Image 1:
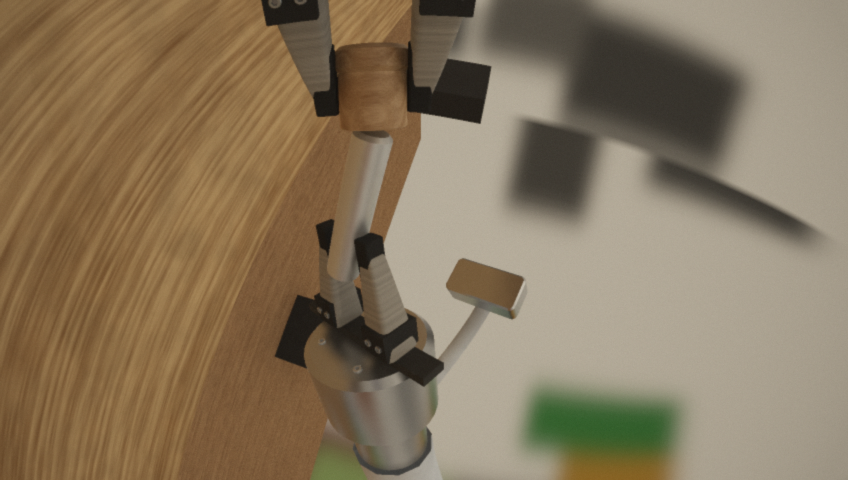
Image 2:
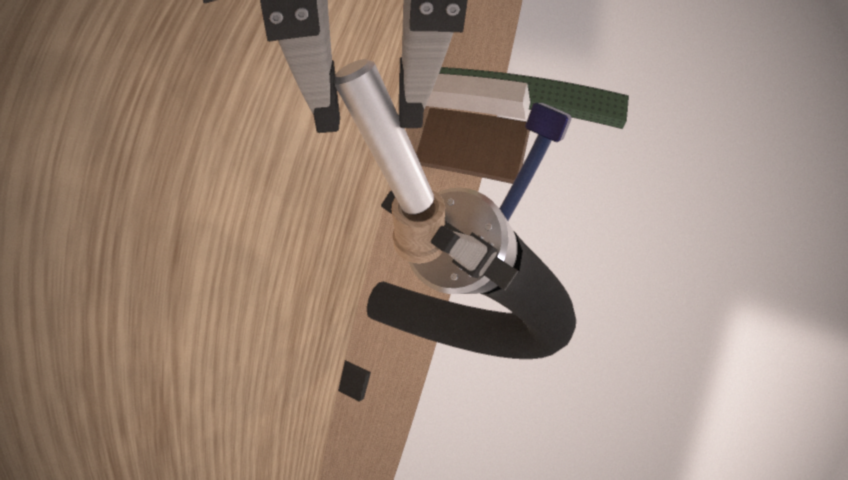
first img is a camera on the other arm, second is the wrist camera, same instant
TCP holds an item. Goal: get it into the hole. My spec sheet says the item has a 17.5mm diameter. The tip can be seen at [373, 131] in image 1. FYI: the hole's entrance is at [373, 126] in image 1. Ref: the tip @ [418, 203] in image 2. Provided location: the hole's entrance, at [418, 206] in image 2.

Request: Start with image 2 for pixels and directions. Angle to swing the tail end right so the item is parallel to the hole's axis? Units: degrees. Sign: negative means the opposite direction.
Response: 18
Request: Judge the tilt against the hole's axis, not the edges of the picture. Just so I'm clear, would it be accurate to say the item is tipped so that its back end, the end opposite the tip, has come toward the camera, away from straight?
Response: No
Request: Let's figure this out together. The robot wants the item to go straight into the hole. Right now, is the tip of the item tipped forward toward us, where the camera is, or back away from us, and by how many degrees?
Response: Forward toward us, 4 degrees.
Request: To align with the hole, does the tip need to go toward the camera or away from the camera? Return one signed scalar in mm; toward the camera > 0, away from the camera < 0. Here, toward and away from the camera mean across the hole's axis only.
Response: 0.1
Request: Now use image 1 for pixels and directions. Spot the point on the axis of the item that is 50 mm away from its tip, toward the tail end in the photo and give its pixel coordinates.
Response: [351, 230]
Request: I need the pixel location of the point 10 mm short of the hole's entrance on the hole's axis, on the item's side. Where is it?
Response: [374, 149]
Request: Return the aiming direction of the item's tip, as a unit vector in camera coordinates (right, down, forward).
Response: [0.29, -0.80, -0.53]
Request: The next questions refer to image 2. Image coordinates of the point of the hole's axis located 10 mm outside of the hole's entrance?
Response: [418, 192]
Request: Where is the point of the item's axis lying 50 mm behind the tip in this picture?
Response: [379, 123]
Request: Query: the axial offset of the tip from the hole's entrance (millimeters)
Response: 2.3 mm
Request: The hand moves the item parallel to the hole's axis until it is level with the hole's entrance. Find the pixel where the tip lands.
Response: [418, 206]
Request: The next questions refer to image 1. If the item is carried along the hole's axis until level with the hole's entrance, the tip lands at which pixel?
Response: [373, 126]
